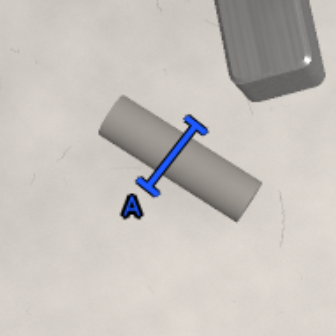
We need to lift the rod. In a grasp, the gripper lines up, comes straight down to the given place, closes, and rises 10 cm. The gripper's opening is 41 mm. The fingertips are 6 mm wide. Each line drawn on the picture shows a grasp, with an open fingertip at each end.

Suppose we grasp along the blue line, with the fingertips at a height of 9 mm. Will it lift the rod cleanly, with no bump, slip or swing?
Yes
